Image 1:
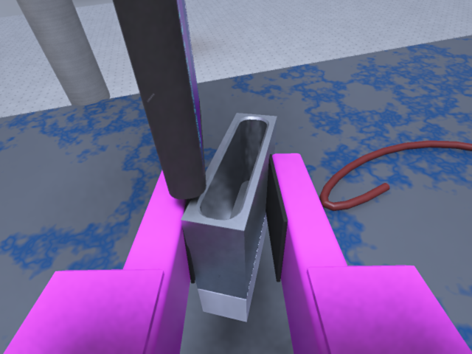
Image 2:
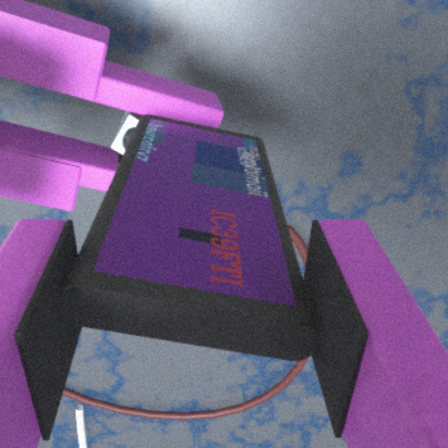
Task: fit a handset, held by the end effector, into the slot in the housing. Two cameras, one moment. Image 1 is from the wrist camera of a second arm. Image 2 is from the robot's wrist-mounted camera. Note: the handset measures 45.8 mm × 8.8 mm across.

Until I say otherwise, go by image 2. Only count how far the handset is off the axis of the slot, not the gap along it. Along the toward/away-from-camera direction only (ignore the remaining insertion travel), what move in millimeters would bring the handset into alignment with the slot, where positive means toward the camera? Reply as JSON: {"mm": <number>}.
{"mm": -13.0}
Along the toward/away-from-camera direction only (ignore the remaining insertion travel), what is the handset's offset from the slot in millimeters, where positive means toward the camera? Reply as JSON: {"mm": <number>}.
{"mm": 13.0}
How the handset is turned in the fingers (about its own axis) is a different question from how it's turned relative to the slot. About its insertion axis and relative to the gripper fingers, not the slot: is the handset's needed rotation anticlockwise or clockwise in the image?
anticlockwise
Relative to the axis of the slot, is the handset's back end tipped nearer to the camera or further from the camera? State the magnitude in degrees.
1 deg nearer
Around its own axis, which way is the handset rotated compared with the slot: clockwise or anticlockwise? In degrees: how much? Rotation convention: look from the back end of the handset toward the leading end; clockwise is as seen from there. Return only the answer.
21 deg anticlockwise
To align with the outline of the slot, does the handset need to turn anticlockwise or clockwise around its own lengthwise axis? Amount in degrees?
21 deg clockwise
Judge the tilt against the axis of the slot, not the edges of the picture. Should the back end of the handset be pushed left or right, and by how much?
Right, 2°
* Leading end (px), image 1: (187, 141)
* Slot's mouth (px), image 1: (239, 156)
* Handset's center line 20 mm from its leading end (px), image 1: (174, 72)
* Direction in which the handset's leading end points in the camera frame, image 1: [0.05, 0.74, 0.67]
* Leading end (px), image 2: (201, 137)
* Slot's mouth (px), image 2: (180, 167)
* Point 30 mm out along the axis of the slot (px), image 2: (178, 203)
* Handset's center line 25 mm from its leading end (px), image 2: (200, 162)
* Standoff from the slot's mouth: 3.3 mm
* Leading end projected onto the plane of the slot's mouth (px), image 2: (201, 134)
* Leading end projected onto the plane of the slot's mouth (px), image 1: (189, 151)
